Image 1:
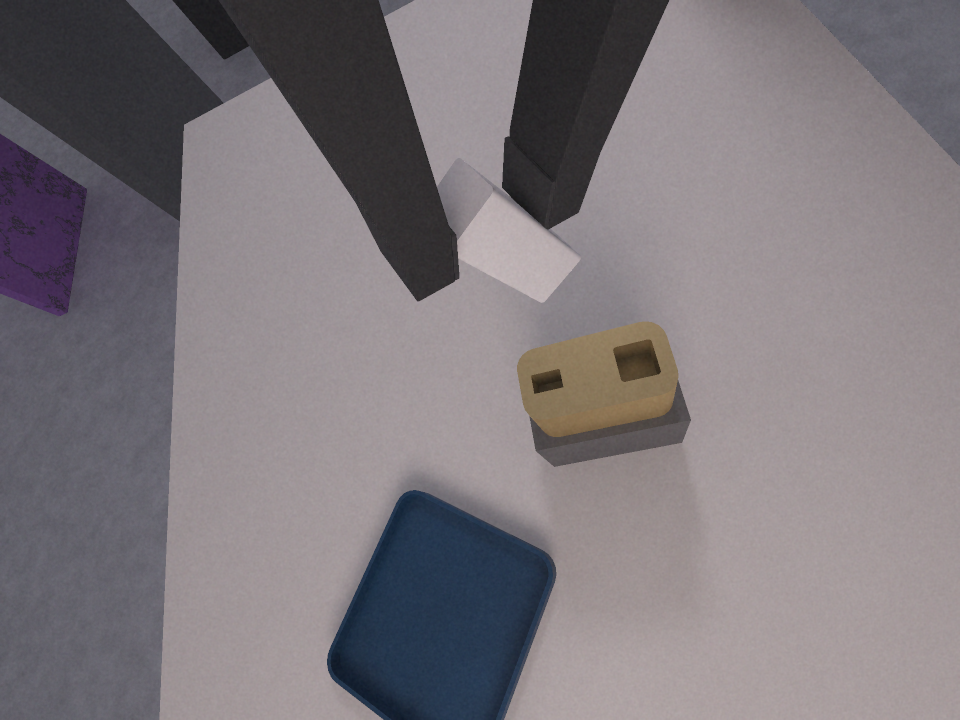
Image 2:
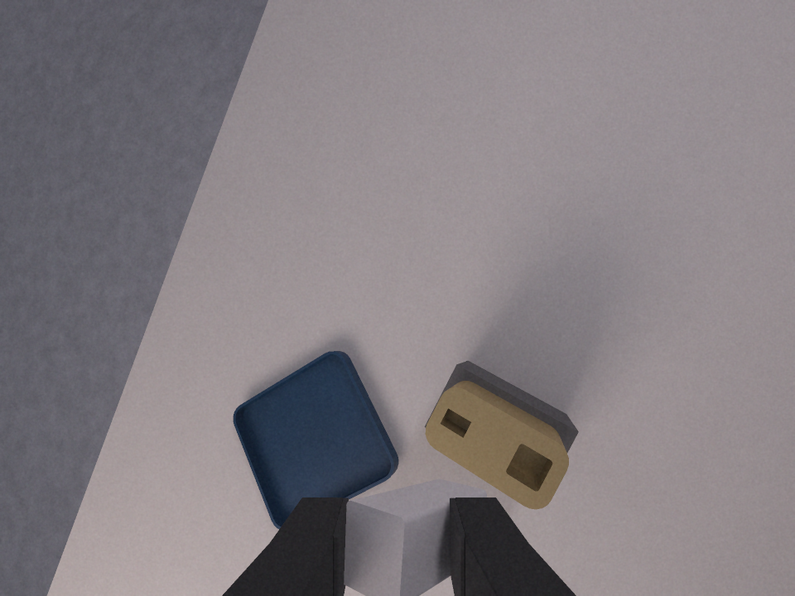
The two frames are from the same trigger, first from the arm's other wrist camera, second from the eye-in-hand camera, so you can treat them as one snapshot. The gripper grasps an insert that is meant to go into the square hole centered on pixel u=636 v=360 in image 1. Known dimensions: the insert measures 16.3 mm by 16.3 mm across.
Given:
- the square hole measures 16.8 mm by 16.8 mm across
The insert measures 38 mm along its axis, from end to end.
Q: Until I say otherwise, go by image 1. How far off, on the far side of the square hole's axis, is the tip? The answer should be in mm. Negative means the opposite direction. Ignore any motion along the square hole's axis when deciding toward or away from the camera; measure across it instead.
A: -1
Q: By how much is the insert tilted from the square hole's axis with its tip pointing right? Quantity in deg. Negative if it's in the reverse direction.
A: 22
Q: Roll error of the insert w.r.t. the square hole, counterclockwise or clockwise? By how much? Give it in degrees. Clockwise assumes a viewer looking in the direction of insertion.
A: 27° counterclockwise
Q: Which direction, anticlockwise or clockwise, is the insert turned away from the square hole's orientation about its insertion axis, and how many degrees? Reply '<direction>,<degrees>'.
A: anticlockwise,27
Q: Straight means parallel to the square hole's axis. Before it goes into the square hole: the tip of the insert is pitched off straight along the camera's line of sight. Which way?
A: Away from the lens
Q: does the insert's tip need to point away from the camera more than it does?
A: no
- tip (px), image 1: (545, 264)
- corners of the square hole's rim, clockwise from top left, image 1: (612, 347), (650, 338), (661, 373), (621, 382)
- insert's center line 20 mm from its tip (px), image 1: (501, 236)
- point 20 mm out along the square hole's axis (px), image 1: (635, 343)
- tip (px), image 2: (459, 515)
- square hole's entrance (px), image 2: (529, 467)
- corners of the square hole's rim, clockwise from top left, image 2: (520, 442), (553, 462), (537, 492), (505, 472)
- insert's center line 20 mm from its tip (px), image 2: (419, 531)
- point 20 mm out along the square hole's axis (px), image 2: (530, 481)
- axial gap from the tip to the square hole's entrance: 91 mm
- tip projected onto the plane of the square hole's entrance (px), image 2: (485, 439)
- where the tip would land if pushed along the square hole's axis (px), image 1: (582, 371)
